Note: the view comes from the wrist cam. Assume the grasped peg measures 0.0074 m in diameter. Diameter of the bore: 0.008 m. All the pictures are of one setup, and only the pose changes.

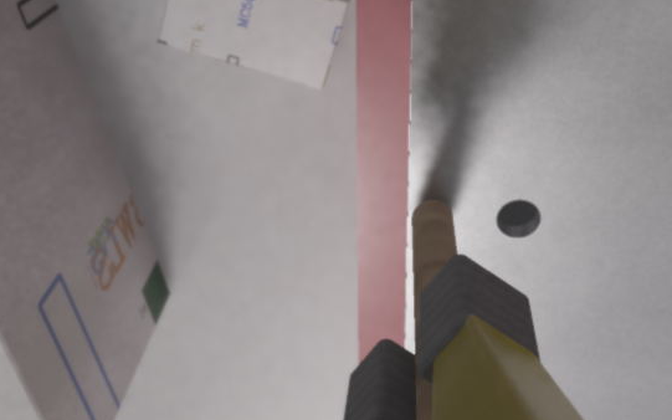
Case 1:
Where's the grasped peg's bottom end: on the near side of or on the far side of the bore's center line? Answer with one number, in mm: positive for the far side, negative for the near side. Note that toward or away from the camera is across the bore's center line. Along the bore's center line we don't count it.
-2.8
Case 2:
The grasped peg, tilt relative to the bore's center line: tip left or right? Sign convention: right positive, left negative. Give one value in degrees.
-1
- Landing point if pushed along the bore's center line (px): [432, 216]
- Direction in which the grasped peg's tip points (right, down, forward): [-0.04, -0.33, 0.94]

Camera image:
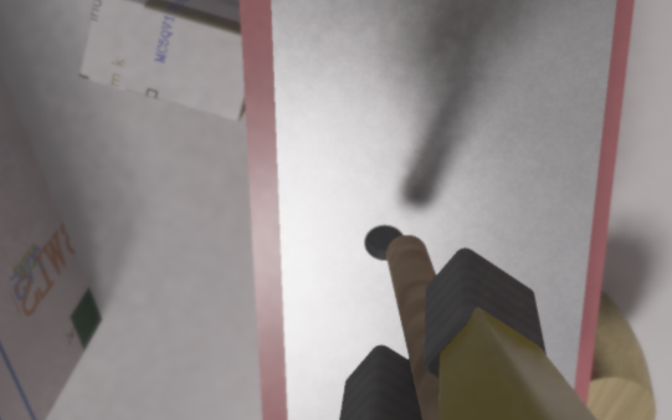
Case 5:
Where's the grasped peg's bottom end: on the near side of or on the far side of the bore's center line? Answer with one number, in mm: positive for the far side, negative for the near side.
-3.4
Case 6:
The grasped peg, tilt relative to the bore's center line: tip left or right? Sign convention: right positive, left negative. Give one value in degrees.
-7
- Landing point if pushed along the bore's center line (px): [406, 227]
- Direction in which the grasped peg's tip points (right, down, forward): [-0.15, -0.17, 0.97]

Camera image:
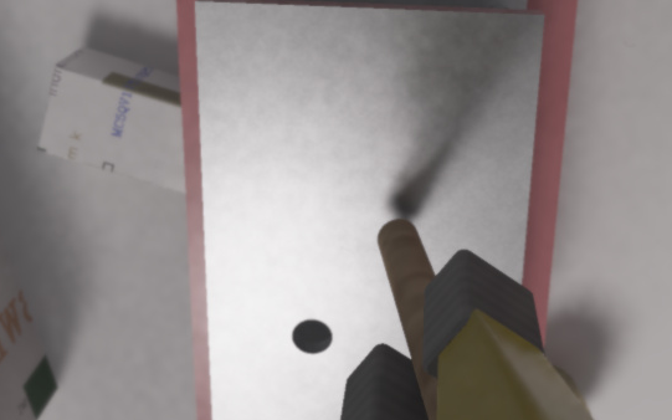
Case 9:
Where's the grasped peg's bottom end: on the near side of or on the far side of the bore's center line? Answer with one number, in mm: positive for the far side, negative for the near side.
-26.1
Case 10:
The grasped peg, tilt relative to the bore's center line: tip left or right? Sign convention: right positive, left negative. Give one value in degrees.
-10
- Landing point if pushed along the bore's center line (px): [397, 223]
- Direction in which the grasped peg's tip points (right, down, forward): [-0.20, -0.25, 0.95]

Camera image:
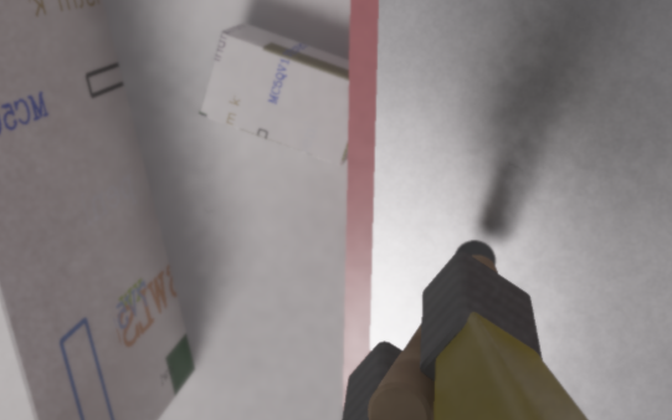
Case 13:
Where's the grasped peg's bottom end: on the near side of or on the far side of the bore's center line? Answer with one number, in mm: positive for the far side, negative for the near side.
-1.2
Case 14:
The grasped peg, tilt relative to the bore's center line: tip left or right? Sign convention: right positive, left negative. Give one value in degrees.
7
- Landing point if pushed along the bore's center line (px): [481, 255]
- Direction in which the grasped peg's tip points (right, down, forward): [0.22, -0.03, 0.97]

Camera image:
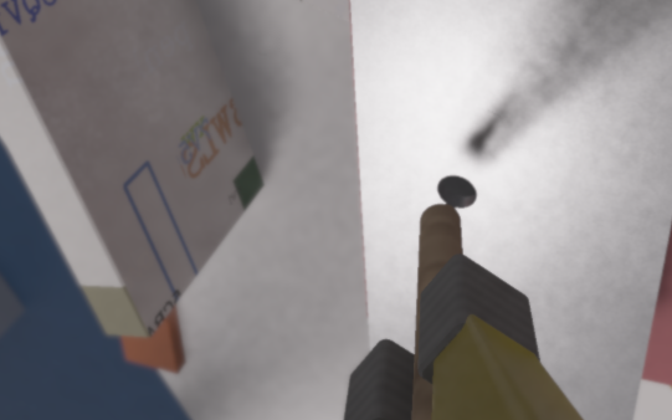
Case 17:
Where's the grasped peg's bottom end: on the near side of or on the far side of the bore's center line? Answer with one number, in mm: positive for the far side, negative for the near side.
-2.2
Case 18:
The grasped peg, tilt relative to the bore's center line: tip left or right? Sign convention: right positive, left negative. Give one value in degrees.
-11
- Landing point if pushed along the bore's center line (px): [456, 181]
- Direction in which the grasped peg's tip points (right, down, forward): [0.00, -0.31, 0.95]

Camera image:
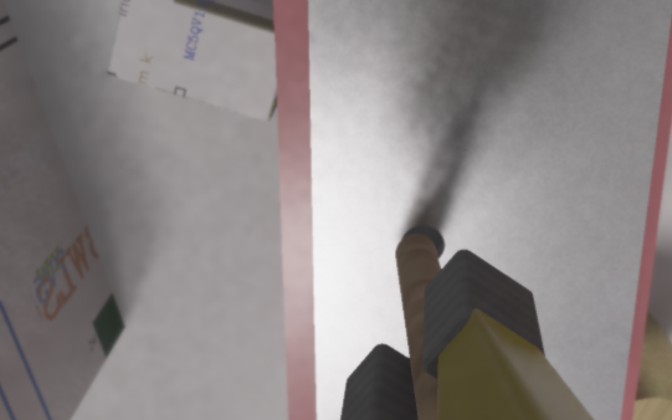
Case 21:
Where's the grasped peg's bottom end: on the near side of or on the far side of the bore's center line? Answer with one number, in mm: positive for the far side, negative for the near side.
1.1
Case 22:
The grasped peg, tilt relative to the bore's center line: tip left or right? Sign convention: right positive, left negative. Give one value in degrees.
-6
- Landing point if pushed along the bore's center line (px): [415, 250]
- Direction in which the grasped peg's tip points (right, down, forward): [-0.11, -0.16, 0.98]
